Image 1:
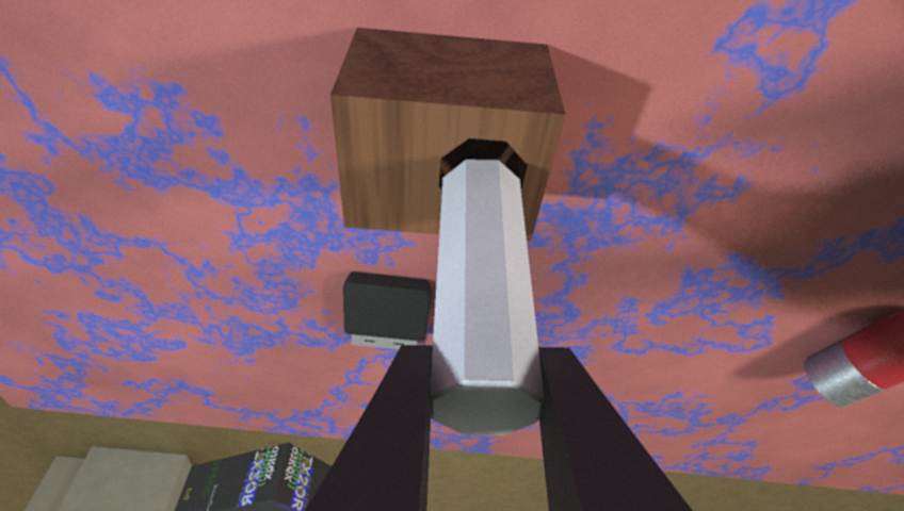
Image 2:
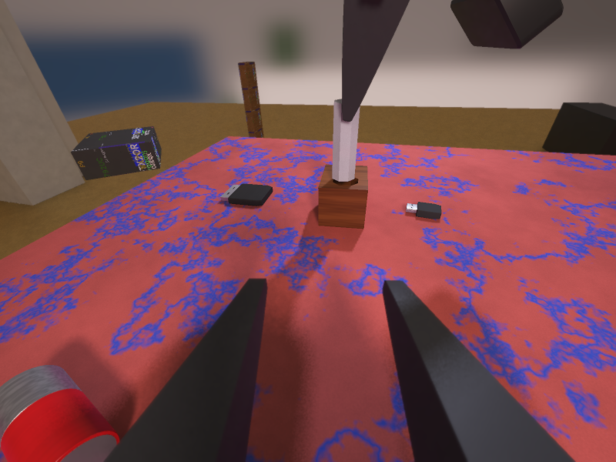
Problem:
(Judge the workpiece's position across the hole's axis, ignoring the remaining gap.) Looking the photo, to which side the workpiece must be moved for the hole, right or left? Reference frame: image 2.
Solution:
Right

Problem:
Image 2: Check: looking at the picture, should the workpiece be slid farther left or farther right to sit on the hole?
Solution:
Farther right
